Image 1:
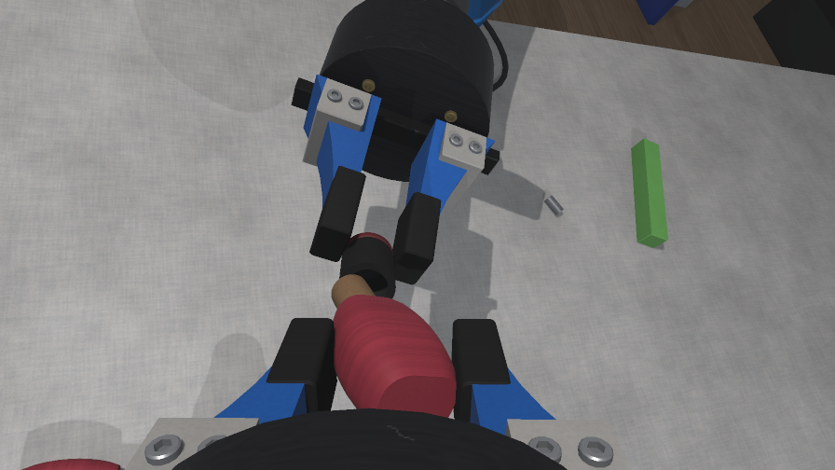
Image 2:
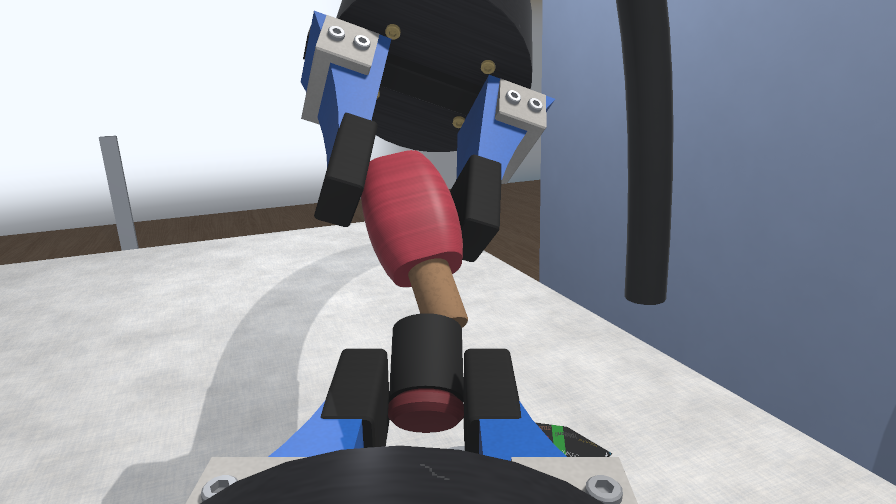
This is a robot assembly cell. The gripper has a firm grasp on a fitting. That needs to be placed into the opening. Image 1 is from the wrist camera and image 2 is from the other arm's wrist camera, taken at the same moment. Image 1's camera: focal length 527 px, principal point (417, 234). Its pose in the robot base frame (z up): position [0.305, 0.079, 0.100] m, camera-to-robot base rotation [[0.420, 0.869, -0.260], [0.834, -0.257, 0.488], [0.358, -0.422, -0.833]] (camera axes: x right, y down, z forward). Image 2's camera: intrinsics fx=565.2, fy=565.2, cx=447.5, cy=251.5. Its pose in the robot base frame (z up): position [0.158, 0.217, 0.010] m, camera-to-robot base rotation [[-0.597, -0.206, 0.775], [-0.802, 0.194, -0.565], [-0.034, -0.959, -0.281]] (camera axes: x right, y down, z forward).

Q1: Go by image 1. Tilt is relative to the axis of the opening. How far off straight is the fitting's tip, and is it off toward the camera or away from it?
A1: 2°, away from the camera
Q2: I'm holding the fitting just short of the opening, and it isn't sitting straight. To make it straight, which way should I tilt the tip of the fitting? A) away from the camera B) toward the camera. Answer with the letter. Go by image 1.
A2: B
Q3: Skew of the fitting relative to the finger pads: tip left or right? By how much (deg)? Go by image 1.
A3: 23° left
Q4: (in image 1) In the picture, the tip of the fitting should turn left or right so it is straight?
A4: right
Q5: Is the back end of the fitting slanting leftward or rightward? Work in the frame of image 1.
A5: It slants rightward.
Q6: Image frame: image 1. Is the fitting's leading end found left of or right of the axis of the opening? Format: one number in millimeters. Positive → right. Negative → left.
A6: -5.6
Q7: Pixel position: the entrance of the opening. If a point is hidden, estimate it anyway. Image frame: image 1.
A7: (367, 287)
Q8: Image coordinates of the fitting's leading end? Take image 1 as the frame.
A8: (349, 290)
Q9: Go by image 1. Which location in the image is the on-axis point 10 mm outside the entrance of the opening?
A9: (367, 305)
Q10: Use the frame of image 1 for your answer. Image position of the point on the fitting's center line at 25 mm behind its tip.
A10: (375, 334)
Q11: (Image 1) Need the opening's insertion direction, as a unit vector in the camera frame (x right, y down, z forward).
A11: [-0.08, -0.41, 0.91]
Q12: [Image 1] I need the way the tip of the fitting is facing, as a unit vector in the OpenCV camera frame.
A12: [-0.39, -0.38, 0.84]
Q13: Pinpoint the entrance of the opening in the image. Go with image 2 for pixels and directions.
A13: (427, 330)
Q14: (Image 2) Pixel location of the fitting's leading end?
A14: (447, 327)
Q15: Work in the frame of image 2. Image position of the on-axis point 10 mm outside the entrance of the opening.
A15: (427, 297)
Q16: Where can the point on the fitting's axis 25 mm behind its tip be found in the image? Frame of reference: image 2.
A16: (421, 248)
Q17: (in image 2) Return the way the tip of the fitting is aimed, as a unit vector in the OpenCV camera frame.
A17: [0.30, 0.83, -0.47]
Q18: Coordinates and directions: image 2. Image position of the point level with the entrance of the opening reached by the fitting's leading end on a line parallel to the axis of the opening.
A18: (447, 333)
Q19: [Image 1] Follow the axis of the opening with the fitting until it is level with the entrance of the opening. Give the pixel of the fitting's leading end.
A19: (349, 287)
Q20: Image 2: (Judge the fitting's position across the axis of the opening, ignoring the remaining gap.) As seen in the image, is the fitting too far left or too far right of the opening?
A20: Too far right
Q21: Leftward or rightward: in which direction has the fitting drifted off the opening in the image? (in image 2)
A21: Rightward
